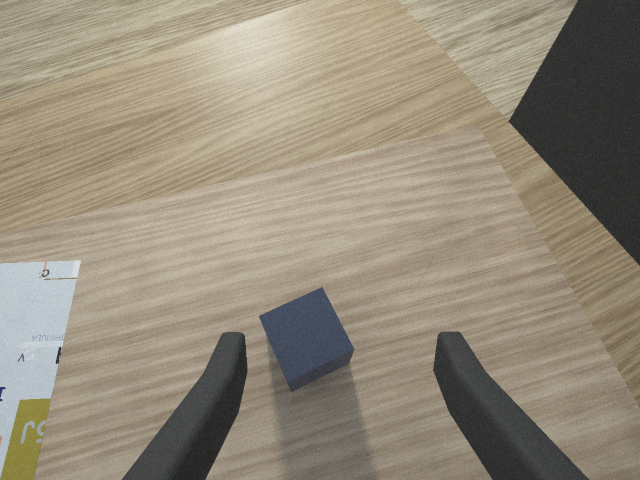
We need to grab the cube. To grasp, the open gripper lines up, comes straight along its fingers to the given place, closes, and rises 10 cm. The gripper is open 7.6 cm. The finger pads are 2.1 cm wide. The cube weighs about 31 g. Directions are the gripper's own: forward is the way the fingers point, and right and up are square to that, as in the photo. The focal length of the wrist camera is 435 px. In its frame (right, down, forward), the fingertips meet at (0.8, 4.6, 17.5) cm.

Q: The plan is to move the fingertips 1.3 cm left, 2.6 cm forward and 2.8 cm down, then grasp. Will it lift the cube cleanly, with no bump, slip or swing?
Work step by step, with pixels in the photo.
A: Open fingertips: (230, 367) and (387, 366)
Their height above the table: 1.3 cm
Way in: clear.
The fingers overlap it by 2.0 cm from their tips.
Width at the pads: 3.6 cm
Once gripped, the pads press on it about 10° from head-on.
Weight: about 31 g
Center of mass: (306, 340)
The pads can hold that.
Answer: Yes

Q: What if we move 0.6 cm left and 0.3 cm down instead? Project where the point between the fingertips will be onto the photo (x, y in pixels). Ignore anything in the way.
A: (326, 359)

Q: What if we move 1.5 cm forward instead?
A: (339, 330)

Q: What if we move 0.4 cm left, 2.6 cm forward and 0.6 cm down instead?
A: (330, 327)

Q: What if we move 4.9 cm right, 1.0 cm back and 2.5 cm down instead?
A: (461, 420)

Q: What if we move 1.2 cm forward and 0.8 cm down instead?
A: (339, 350)

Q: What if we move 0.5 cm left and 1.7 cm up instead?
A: (328, 318)
